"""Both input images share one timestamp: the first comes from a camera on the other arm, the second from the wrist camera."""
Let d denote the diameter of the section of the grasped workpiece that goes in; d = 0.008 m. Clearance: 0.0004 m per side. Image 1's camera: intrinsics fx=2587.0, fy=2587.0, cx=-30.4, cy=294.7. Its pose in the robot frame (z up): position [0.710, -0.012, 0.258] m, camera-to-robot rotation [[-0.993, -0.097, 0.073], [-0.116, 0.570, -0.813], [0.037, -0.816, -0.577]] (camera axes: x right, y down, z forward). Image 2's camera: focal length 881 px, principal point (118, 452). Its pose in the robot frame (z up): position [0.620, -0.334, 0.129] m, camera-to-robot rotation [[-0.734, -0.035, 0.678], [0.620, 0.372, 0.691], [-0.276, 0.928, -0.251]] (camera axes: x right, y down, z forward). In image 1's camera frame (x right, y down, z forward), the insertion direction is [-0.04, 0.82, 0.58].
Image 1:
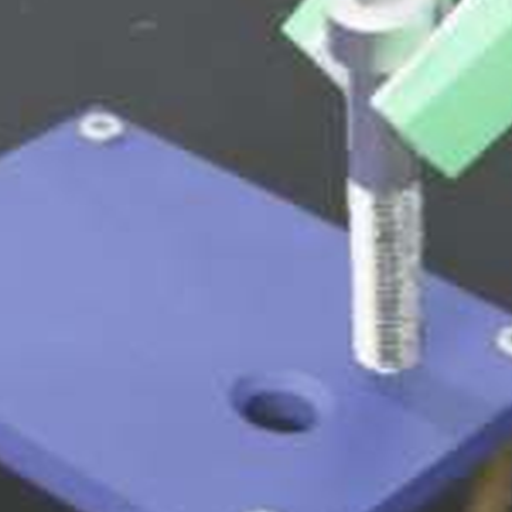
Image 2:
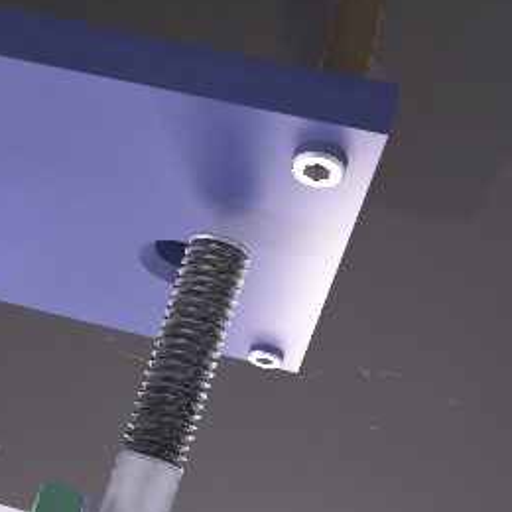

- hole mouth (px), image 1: (282, 400)
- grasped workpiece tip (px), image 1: (388, 351)
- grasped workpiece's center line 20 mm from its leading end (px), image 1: (385, 220)
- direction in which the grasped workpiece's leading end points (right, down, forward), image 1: [0.12, 0.75, 0.64]
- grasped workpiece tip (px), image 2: (220, 246)
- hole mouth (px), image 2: (183, 265)
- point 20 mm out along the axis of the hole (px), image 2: (142, 401)
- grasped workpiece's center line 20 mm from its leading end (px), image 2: (168, 406)
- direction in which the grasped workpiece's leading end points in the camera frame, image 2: [0.31, -0.95, 0.07]
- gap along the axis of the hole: 3 mm
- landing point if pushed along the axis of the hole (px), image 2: (227, 222)
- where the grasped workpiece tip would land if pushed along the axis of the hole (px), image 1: (385, 373)
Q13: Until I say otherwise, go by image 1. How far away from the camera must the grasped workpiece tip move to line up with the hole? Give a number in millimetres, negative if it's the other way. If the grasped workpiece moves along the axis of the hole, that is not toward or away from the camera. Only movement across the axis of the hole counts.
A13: -8
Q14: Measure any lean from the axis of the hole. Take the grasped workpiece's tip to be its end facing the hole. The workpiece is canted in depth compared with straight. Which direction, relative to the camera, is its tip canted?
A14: Away from the camera
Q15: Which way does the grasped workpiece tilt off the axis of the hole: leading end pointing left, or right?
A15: right
